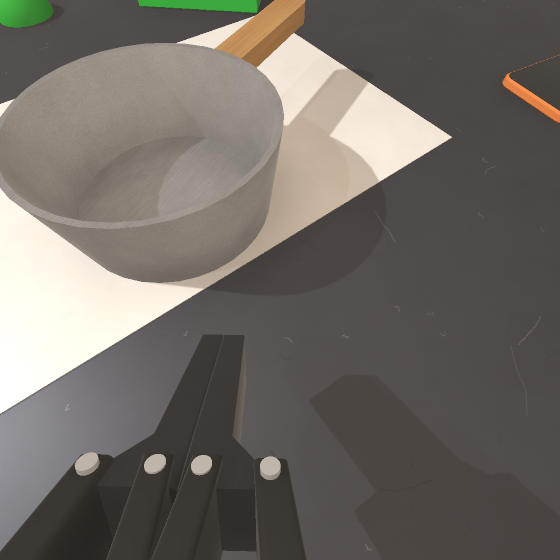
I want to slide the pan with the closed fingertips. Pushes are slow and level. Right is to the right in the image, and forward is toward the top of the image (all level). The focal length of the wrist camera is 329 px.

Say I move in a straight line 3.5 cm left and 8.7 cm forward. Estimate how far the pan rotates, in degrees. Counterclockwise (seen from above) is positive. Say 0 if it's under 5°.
0

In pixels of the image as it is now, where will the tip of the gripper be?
[172, 194]
